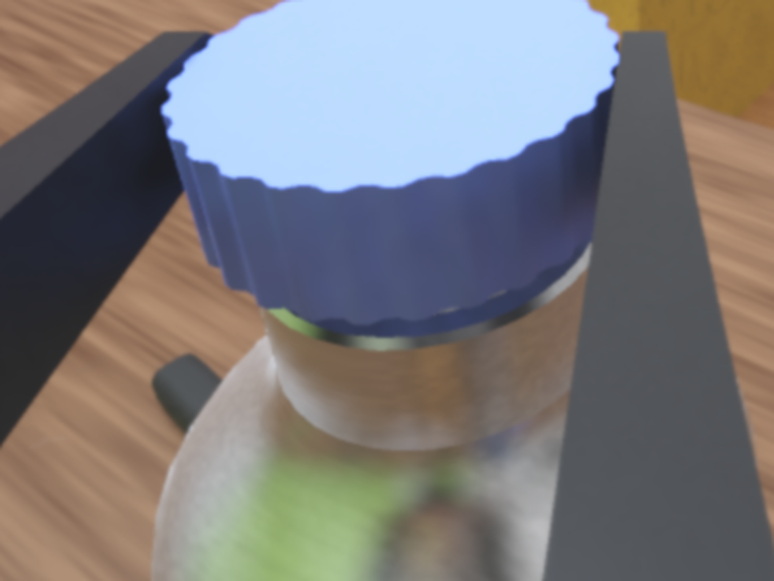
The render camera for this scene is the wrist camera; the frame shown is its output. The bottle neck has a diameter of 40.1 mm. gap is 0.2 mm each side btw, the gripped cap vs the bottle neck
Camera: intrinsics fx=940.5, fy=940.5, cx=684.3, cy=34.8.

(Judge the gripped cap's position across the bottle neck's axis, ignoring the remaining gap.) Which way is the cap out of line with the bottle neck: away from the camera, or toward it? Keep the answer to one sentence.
It is out of line toward the camera.
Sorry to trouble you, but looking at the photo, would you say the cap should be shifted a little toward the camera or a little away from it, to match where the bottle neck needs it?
away
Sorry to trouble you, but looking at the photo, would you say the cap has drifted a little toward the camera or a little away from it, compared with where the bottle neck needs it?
toward
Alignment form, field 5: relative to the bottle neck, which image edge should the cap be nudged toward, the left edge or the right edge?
Right edge
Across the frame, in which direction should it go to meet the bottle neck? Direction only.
right
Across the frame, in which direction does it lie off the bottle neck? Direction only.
left
